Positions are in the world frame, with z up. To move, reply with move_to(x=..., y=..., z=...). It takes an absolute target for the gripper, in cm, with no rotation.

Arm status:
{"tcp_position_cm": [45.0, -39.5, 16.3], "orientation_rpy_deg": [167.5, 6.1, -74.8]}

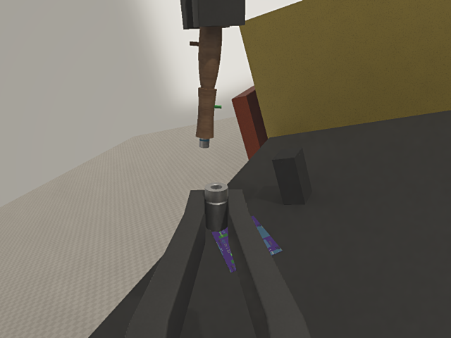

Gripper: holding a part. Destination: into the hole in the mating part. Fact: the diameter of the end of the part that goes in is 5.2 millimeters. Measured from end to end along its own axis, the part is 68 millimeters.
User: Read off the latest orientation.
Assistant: [167.5, 6.1, -74.8]
